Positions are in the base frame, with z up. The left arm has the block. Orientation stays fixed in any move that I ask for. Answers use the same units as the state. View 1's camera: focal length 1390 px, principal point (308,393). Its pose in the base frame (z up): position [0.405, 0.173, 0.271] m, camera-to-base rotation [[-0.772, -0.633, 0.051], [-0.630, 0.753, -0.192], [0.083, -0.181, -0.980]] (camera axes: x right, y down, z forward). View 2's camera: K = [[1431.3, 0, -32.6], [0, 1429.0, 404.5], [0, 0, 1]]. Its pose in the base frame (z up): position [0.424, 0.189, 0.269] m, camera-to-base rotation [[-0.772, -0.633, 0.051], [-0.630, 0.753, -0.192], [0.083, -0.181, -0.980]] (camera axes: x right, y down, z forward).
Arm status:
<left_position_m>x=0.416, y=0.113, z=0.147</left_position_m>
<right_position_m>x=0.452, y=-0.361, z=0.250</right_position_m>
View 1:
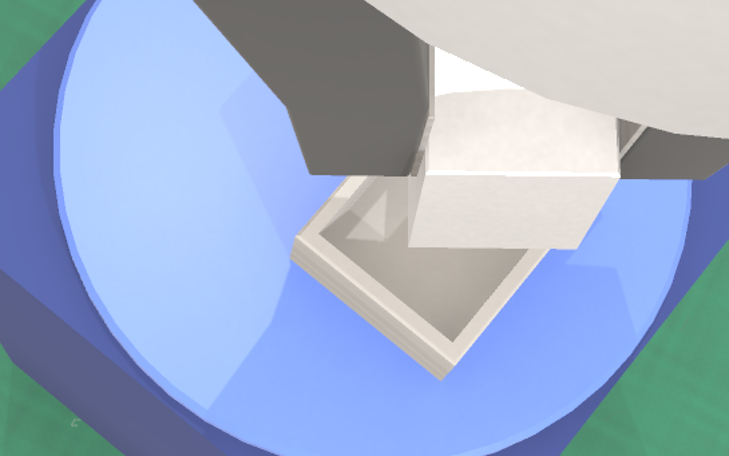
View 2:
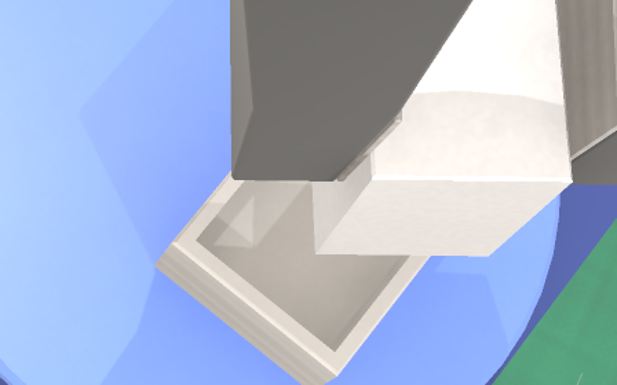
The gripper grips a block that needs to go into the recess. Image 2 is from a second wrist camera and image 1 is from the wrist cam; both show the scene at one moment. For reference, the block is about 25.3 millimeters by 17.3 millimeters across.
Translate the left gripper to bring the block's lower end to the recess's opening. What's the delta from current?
x=-0.001, y=0.001, z=-0.018

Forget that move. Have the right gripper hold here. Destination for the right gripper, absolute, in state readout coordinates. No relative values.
x=0.452, y=-0.361, z=0.250
